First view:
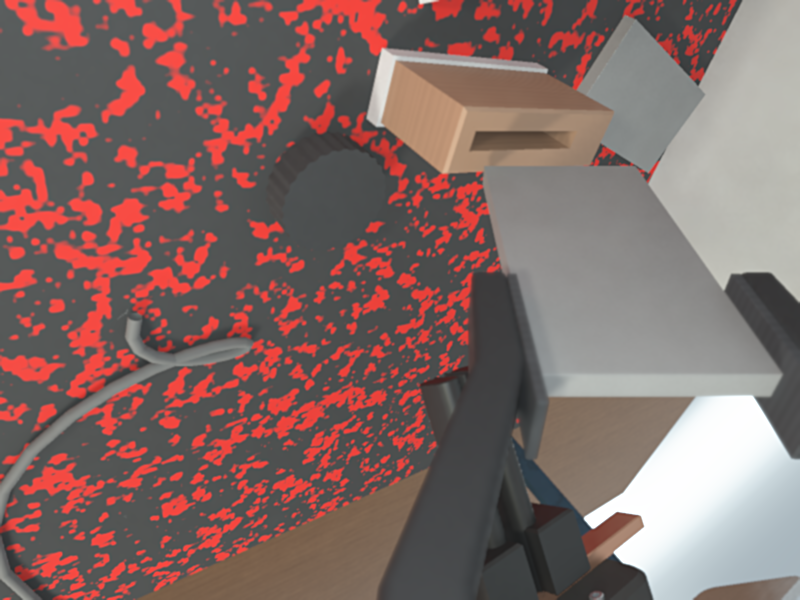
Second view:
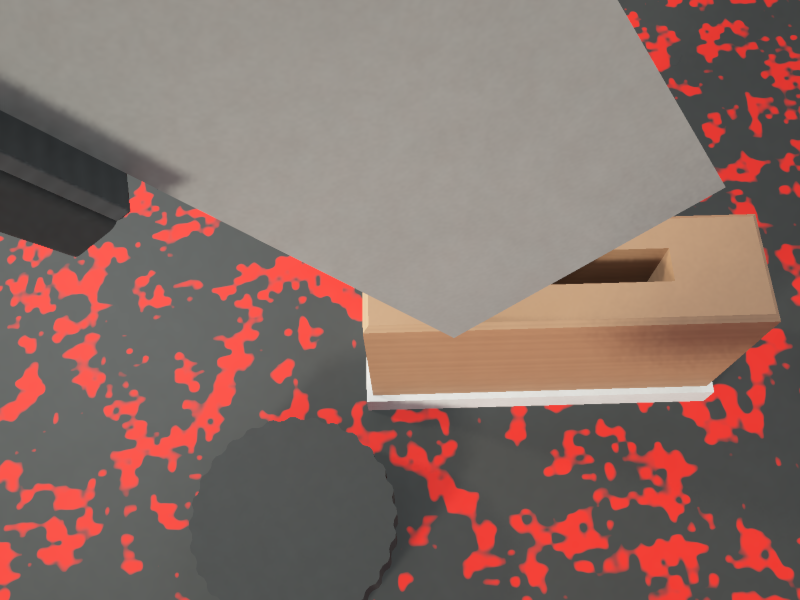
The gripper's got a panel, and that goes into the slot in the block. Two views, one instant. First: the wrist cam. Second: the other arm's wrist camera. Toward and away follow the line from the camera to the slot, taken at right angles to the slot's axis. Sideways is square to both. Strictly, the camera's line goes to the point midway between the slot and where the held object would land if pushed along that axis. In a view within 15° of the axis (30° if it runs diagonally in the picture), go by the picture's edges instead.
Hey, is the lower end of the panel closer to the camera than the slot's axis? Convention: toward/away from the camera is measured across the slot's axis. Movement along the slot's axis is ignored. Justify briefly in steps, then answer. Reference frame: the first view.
The first view: leading end at [558, 174], slot at [526, 140]
The second view: leading end at [572, 253], slot at [536, 268]
Let g be the gap along the axis, d the offset away from the first view's camera, and s the offset downward in the first view
s ≈ 3.5 mm
In the first view it looks 15.5 mm out along the axis: 0.8 g + 0.6 d - 0.01 s = 15.5
In the second view it looks 4.9 mm across the axis (right is positive): 1.0 d - 0.01 s = 4.9
Solving: g = 15.7 mm, d = 4.9 mm
Final answer: no
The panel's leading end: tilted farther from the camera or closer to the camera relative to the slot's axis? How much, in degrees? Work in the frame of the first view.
31° farther
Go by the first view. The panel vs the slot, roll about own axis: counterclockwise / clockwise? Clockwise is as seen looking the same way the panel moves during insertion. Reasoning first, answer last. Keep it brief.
Across its leading end, its midline runs from [483, 174] to [632, 174]
Matched to the slot, that would run from [487, 156] to [625, 191]
So it's rolled about 15° counterclockwise
Final answer: counterclockwise
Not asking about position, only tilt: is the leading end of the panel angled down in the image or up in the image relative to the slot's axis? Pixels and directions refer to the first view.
up
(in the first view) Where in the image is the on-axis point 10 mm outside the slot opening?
[546, 153]
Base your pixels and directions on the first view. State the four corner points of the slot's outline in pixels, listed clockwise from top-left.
[475, 131], [577, 130], [569, 148], [468, 151]
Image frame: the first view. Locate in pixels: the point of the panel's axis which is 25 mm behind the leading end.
[574, 210]
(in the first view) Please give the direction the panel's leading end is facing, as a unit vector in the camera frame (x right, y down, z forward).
[0.00, -0.61, 0.80]
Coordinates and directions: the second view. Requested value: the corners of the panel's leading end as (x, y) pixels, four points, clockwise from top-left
[444, 307], [707, 155], [726, 187], [454, 338]
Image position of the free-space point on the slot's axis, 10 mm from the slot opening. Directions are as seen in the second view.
[544, 243]
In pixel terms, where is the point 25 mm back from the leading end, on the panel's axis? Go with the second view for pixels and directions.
[504, 193]
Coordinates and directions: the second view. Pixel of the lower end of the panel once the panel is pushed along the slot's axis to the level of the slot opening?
[556, 291]
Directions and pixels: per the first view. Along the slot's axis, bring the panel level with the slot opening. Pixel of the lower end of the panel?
[527, 153]
